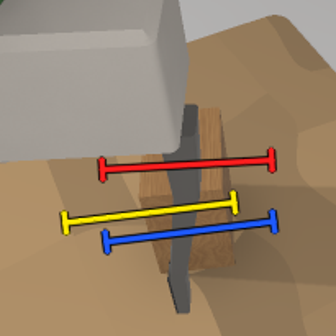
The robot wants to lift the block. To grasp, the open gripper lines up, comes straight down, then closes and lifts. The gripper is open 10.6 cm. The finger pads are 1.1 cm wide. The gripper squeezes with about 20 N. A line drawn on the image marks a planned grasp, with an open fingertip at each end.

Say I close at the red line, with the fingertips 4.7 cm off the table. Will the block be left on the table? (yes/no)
no
